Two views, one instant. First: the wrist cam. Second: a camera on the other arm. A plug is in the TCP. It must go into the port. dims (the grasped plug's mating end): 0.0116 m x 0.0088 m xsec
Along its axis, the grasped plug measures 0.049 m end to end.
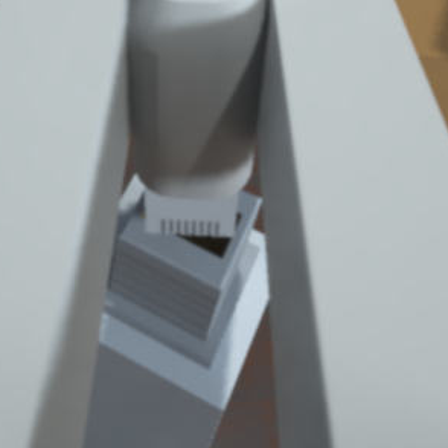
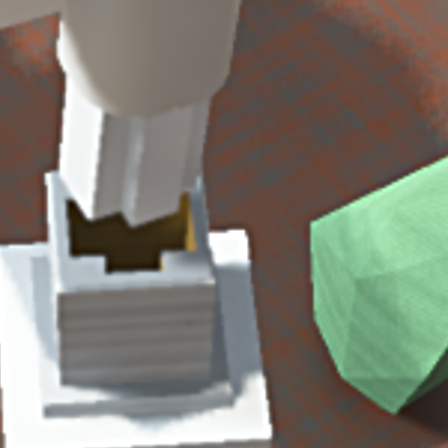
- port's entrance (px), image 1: (192, 216)
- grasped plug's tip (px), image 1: (190, 211)
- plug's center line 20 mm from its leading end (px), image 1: (194, 128)
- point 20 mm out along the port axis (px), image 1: (212, 133)
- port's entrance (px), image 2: (129, 224)
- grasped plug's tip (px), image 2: (128, 181)
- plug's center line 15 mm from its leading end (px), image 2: (142, 64)
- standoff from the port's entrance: 4 mm
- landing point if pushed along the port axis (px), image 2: (127, 209)
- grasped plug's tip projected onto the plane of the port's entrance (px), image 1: (186, 227)
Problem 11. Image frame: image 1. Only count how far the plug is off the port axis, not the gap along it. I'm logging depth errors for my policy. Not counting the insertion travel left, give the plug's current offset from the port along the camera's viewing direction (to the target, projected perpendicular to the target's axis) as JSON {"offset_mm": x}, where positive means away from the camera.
{"offset_mm": -2}
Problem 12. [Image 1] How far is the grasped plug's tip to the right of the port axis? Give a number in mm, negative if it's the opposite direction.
0
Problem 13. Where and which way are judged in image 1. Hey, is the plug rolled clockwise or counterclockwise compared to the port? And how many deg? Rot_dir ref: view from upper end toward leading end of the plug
22.6° counterclockwise
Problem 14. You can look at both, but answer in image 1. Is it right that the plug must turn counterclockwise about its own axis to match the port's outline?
no
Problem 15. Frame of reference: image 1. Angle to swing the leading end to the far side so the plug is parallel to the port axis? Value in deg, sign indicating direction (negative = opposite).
-2.7
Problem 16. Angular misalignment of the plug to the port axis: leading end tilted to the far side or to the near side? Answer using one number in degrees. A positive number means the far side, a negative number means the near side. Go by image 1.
2.7
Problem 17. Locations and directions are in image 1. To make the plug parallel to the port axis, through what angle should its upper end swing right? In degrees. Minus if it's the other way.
5.7
